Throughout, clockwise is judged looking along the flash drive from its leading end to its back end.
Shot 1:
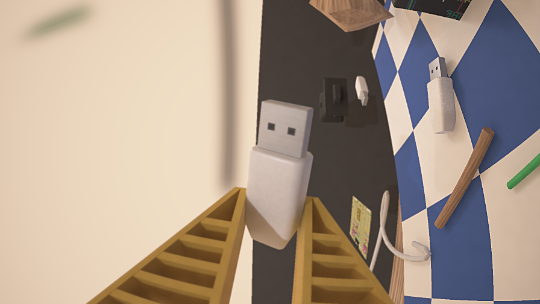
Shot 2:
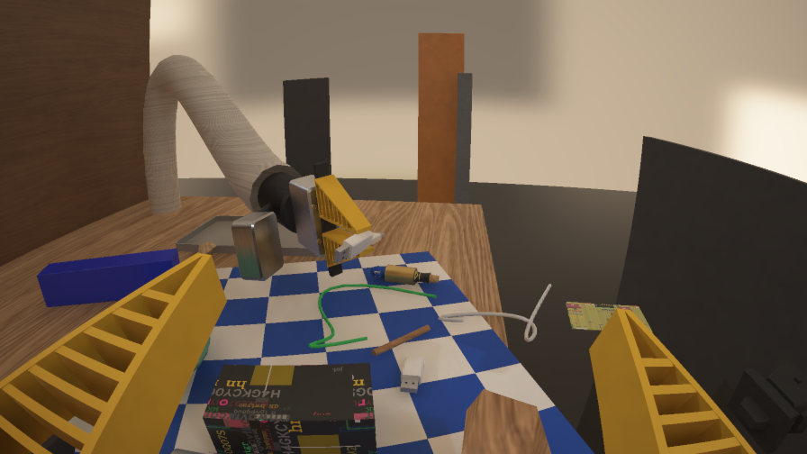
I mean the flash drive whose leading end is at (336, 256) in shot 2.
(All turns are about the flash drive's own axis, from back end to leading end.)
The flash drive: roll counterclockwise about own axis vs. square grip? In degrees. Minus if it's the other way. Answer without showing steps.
-21
